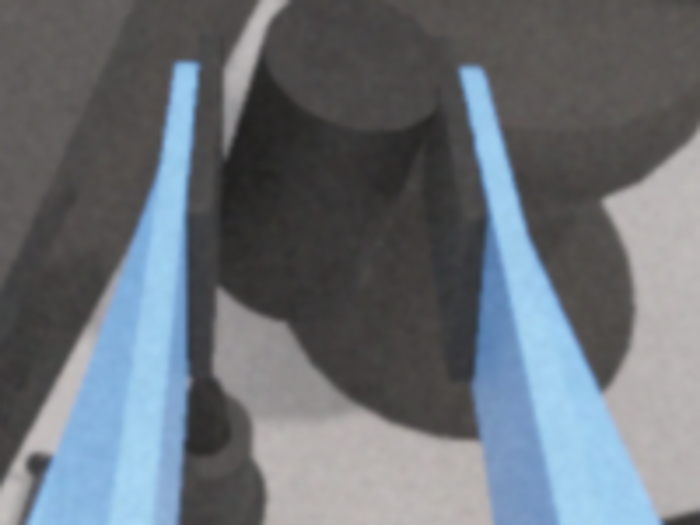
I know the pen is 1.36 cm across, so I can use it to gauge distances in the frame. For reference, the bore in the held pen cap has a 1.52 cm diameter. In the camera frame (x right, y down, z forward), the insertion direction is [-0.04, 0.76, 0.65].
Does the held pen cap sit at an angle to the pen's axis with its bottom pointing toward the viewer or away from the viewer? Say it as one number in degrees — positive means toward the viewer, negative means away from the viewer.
1
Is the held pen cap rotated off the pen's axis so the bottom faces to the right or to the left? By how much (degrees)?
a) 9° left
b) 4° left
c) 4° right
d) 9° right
a
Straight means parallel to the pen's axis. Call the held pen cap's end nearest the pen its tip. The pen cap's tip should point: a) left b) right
b
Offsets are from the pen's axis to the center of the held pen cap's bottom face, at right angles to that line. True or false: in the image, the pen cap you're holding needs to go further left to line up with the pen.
True
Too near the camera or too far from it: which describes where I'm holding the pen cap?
Too near the camera.
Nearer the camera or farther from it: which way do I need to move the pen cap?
Farther from it.
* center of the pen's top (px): (206, 389)
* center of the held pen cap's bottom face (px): (283, 253)
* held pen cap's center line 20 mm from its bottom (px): (329, 129)
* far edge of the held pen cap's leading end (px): (287, 187)
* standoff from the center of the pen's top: 28.3 mm
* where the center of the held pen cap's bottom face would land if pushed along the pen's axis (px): (268, 402)
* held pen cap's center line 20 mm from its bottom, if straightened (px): (296, 127)
